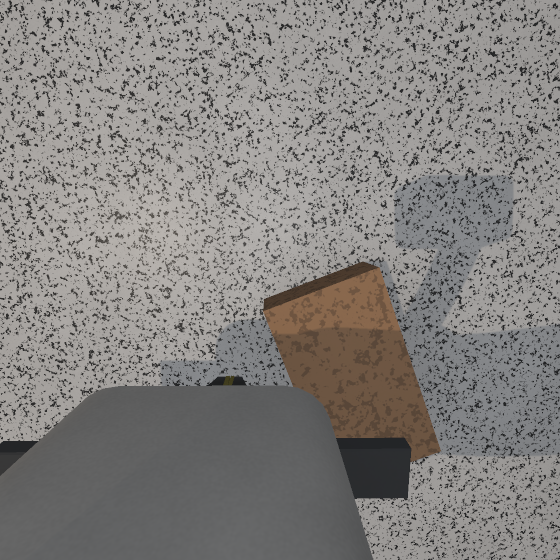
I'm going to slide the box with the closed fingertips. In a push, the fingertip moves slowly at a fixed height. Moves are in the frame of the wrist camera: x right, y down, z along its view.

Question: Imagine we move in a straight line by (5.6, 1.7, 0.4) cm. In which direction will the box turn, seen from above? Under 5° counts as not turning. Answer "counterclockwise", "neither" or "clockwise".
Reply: counterclockwise
